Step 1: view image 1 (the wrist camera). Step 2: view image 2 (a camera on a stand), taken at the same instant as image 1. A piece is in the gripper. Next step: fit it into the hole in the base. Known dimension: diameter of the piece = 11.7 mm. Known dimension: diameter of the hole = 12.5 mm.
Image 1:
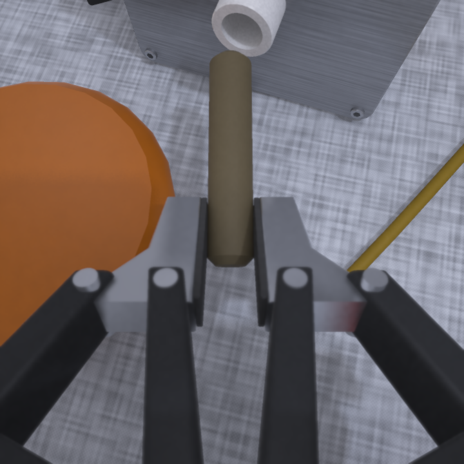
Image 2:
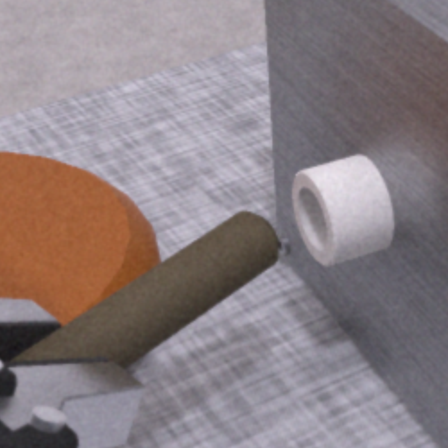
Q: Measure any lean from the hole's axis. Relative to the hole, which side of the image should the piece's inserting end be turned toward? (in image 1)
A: Right

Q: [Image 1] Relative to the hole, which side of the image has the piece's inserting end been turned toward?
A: Left
